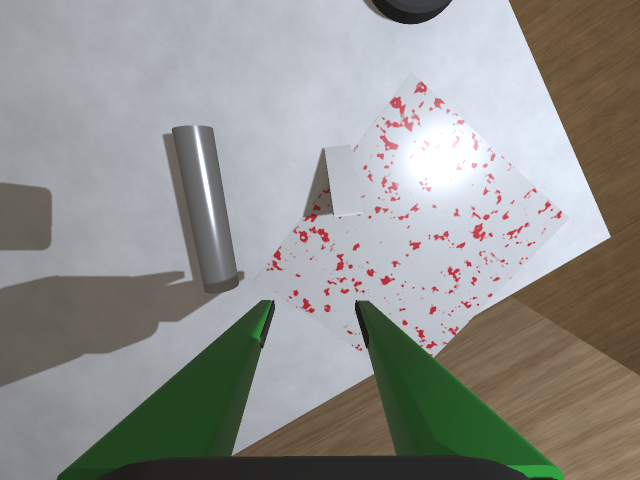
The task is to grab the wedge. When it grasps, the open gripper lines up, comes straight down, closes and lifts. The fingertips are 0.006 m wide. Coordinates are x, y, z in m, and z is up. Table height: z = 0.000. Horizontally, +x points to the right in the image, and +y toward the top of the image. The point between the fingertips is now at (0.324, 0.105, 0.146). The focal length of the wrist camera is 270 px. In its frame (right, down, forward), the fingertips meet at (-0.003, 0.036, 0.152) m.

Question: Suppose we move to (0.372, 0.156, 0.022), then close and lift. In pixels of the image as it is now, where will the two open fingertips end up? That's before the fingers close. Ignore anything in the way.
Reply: (341, 196) and (387, 197)

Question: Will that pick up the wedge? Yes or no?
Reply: No
